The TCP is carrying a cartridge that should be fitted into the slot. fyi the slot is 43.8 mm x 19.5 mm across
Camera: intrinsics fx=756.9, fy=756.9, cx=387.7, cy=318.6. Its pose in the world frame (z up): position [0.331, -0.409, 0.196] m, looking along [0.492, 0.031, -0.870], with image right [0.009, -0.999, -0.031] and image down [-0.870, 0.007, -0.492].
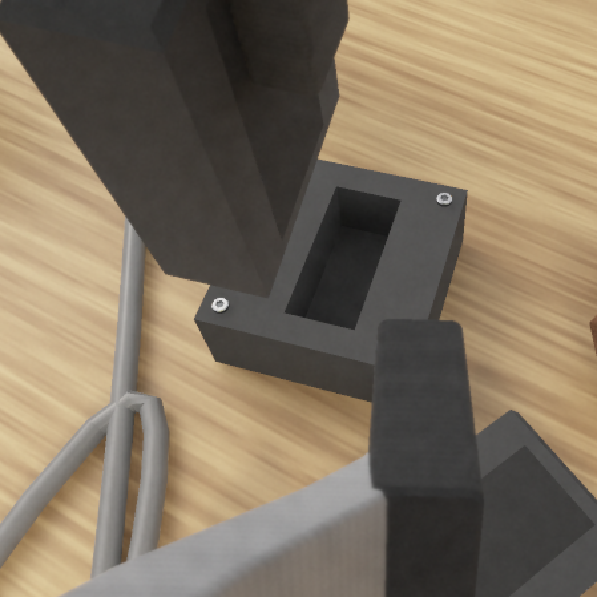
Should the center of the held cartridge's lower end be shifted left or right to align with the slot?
Right

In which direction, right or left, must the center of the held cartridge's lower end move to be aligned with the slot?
Right

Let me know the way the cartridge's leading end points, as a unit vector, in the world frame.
[0.12, 0.00, -0.99]

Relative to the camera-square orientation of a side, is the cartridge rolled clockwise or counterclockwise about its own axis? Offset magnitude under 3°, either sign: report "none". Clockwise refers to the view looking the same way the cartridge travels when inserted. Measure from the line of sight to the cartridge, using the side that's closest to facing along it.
Clockwise

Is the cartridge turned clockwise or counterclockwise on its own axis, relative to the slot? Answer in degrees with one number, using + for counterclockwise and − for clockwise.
1

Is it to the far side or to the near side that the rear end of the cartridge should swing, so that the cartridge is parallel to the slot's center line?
Far side

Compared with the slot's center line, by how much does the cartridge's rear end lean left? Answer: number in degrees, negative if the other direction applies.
1

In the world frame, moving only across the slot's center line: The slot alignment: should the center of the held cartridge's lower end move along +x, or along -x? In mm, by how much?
29 mm +x

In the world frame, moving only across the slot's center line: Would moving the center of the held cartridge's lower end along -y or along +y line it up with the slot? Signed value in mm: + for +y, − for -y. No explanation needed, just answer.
-9

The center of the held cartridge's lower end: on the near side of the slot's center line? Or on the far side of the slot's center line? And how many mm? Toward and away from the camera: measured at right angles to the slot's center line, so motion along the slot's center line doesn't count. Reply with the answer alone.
26 mm to the near side

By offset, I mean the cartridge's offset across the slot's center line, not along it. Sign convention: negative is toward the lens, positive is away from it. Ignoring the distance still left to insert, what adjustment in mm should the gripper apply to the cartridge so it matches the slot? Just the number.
26

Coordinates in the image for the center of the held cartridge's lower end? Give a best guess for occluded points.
(258, 185)

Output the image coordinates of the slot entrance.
(344, 254)

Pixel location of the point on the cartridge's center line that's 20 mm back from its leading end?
(234, 115)

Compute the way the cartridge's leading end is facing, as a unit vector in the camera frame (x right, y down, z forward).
[0.03, 0.38, 0.92]

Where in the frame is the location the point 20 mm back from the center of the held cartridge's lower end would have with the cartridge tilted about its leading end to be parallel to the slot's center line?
(235, 103)
